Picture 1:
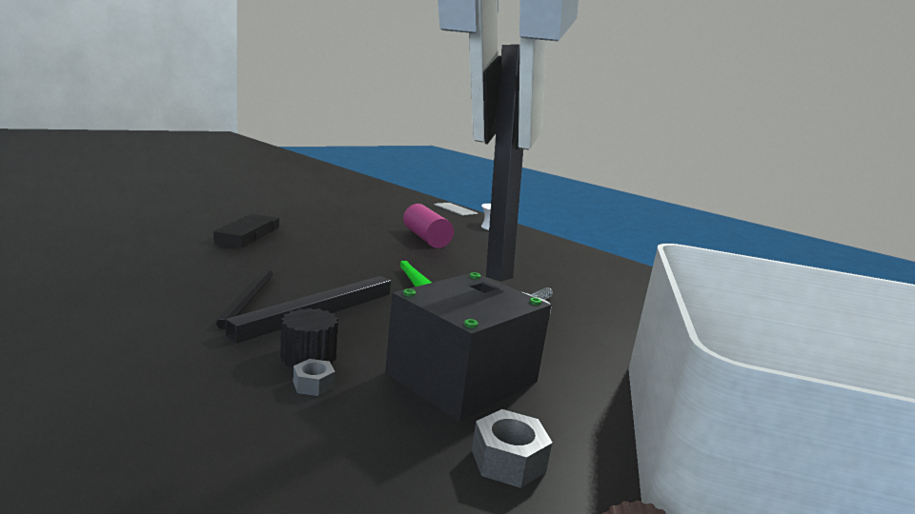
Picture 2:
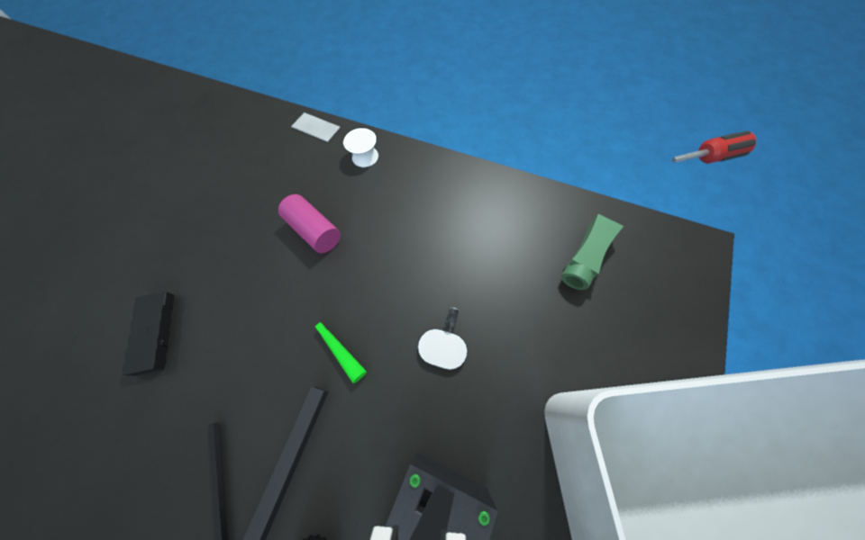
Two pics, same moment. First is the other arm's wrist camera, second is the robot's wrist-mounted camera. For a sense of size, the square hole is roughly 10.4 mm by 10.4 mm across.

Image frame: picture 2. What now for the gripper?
Tilt the gripped bar's back end 5 degrees right, pivoting on its tip. Move the gripped bar 6.6 mm left and 3.7 mm toward the bottom of the picture. Then push it straight in.
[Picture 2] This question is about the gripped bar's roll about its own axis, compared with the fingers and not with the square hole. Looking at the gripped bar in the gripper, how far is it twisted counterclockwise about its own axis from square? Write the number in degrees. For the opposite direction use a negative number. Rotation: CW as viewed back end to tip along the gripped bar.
-19
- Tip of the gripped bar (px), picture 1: x=499, y=277
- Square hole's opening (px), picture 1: x=483, y=286
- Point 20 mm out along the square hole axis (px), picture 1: x=488, y=248
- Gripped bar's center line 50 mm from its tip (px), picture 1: x=507, y=175
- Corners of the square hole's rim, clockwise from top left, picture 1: x=468, y=285, x=482, y=281, x=497, y=288, x=484, y=292
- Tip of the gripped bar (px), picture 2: x=442, y=499
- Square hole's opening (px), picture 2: x=429, y=504
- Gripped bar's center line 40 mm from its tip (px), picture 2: x=432, y=526
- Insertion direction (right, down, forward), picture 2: [0.04, 0.39, 0.92]
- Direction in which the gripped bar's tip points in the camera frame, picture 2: [0.12, 0.42, 0.90]
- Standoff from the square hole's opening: 5.4 mm
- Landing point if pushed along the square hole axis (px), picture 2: x=442, y=496
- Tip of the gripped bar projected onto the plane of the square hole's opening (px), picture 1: x=497, y=287
